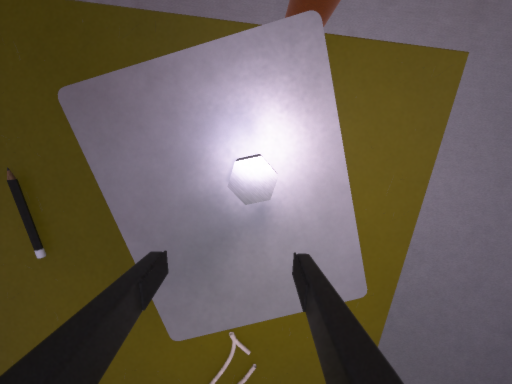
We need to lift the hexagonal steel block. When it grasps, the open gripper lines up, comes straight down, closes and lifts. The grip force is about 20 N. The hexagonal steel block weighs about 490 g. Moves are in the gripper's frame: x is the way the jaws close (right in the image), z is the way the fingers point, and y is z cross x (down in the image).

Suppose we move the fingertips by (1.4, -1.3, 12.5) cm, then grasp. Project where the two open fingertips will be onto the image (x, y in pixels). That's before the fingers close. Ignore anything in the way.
(224, 185) and (284, 187)

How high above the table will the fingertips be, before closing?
1.9 cm

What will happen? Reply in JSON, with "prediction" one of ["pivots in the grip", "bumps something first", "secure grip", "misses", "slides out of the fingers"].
{"prediction": "secure grip"}
